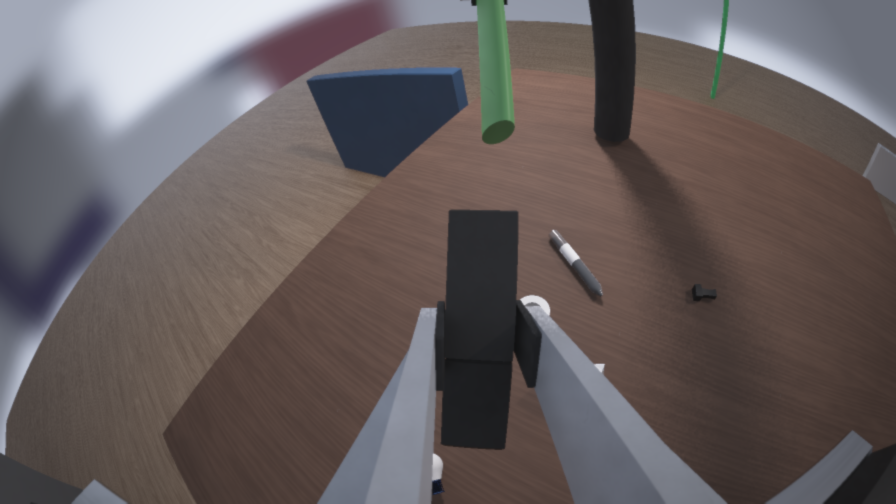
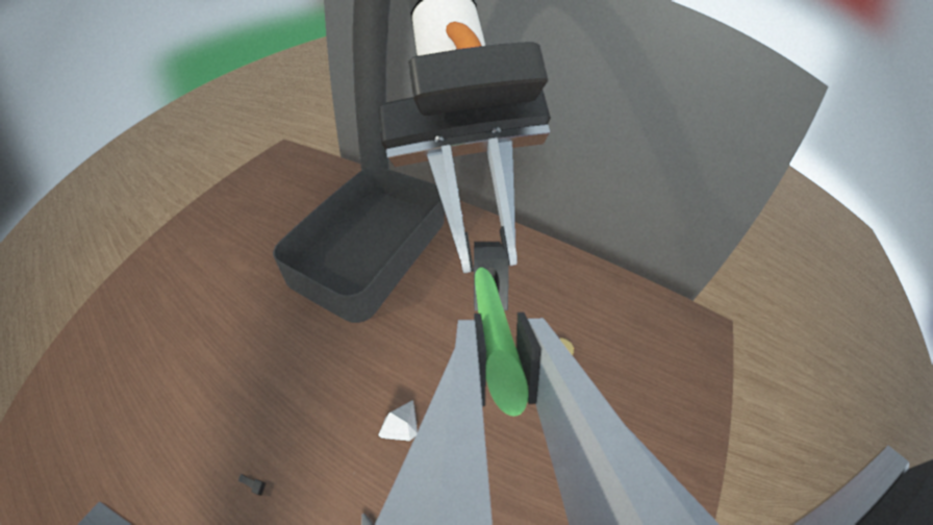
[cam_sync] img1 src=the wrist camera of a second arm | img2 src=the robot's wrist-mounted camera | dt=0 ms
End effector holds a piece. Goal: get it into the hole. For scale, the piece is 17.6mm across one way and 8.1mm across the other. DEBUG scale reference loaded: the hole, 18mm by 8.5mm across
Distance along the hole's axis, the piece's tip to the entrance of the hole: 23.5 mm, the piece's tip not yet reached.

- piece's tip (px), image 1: (497, 133)
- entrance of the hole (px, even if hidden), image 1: (485, 218)
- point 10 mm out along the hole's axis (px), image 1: (486, 184)
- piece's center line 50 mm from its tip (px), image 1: (490, 7)
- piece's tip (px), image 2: (486, 287)
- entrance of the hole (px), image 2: (491, 285)
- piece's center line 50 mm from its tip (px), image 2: (496, 335)
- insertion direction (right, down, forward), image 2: [0.02, -0.20, 0.98]
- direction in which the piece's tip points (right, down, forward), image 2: [-0.01, -0.20, 0.98]
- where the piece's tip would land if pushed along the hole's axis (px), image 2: (484, 274)
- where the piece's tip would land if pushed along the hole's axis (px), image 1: (497, 215)

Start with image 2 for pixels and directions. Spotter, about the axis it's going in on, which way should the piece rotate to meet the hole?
Clockwise

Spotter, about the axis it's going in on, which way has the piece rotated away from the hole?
Counterclockwise

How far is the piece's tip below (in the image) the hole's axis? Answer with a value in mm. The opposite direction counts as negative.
-5.7

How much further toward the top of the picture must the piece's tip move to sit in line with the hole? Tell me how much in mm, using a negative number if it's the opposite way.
-5.7

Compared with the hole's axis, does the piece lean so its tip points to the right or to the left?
left

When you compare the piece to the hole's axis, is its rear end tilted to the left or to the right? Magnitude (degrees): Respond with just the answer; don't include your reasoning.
right, 2°

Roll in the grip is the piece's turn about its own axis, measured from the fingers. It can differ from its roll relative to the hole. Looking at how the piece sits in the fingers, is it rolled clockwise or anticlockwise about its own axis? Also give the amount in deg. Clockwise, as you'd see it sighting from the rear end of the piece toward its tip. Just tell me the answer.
anticlockwise, 17°
